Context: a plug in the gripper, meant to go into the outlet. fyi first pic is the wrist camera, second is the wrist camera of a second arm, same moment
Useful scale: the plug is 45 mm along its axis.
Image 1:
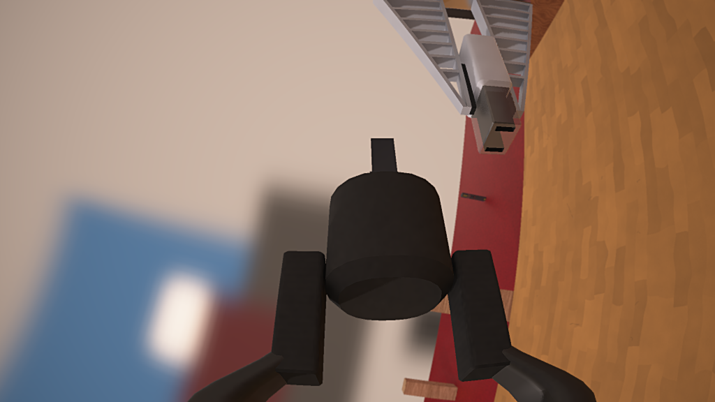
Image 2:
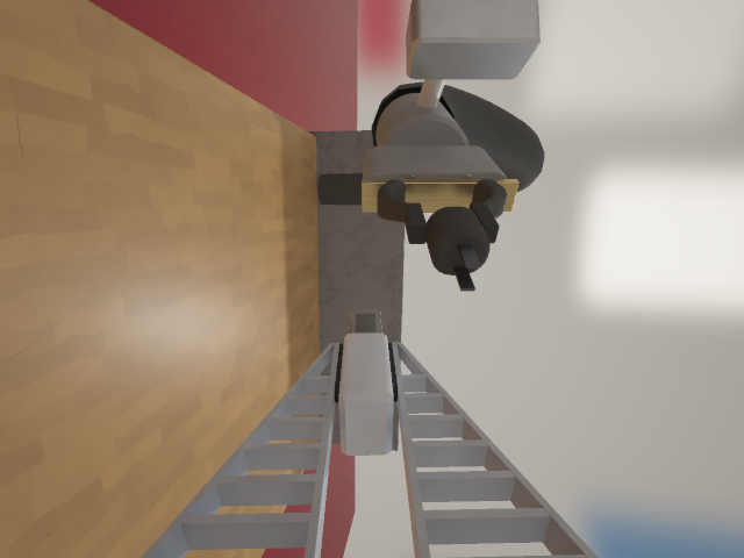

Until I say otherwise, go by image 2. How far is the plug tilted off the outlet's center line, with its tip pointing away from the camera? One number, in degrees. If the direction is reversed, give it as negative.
+14
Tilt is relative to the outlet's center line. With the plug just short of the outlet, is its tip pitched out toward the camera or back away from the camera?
Back away from the camera
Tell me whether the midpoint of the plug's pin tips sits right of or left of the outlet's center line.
Right
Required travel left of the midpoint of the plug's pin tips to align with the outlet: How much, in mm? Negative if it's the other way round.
+47.4
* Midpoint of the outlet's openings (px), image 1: x=499, y=139
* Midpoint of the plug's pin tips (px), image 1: x=381, y=156
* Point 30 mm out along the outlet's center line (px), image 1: x=516, y=213
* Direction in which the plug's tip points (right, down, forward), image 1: [0.00, -0.75, 0.67]
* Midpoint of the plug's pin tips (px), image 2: x=470, y=278
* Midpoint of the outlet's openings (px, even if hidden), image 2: x=365, y=330
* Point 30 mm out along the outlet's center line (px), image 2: x=365, y=297
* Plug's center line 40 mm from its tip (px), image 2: x=452, y=232
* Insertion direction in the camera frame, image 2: [0.02, 0.39, -0.92]
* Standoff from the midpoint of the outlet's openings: 18.5 mm
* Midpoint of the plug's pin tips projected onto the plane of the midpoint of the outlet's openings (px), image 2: x=483, y=297
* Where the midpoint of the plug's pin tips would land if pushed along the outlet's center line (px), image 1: x=379, y=109
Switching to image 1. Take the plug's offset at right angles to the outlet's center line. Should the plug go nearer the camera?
No
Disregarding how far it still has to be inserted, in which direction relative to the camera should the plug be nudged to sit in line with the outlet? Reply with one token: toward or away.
away
